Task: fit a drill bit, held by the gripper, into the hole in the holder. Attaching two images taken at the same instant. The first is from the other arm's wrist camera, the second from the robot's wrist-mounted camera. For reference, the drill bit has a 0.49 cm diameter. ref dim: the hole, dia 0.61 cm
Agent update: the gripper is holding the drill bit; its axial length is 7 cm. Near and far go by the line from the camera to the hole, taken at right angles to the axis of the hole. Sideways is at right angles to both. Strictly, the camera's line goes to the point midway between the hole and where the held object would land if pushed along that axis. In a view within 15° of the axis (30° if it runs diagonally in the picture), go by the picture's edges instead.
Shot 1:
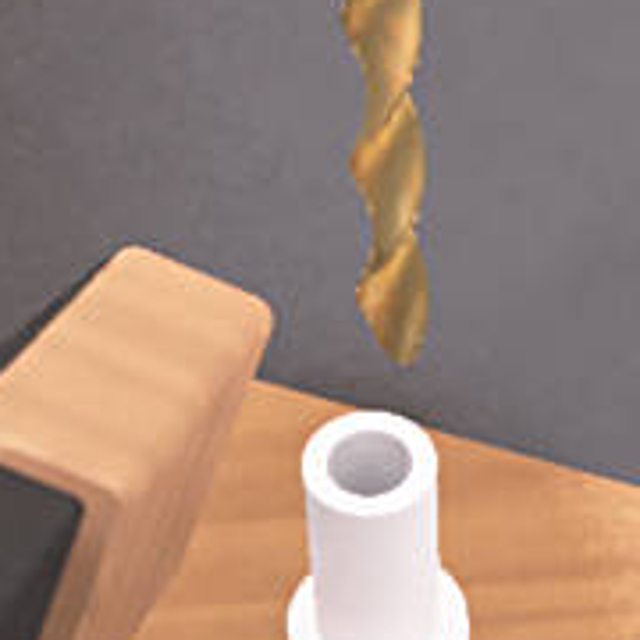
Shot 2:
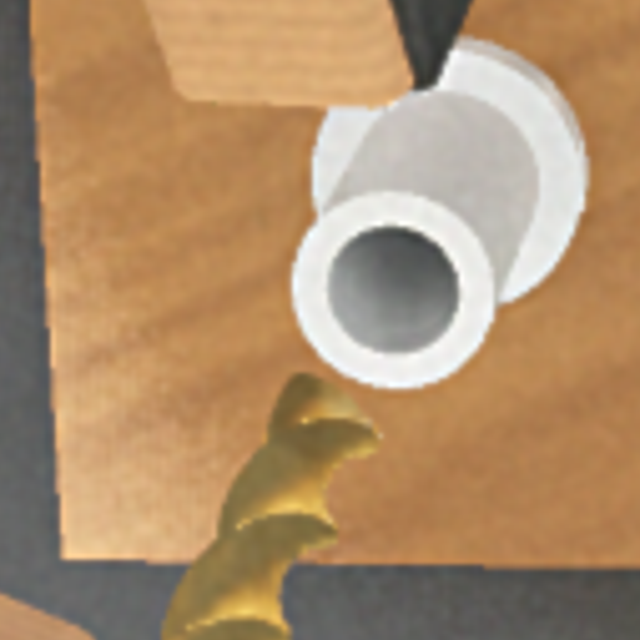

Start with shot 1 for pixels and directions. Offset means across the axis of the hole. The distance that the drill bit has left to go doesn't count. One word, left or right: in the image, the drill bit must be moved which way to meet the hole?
left
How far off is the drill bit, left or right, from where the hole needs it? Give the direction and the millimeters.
2.0 mm right
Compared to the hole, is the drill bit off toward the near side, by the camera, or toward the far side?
Toward the far side, 1.7 mm.
